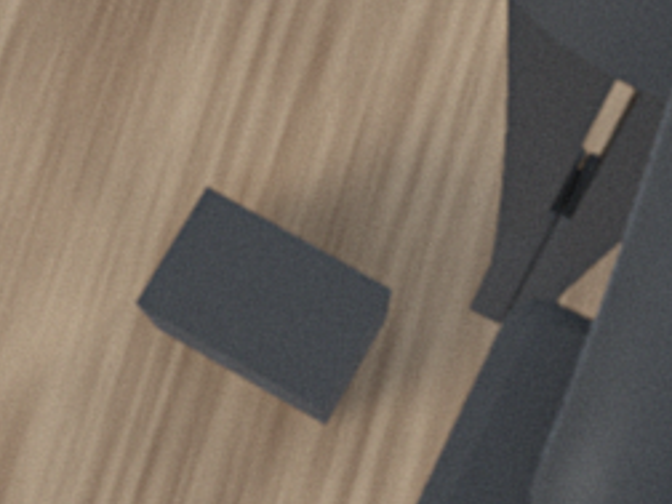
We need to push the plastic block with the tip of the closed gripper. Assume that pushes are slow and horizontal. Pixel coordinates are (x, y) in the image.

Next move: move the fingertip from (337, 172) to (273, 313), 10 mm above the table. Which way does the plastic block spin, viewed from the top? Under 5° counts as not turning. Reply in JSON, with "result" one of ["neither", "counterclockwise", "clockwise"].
{"result": "neither"}

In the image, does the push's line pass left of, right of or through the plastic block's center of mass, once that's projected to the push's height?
Through it

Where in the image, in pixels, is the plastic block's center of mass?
(268, 310)

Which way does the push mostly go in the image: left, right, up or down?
down
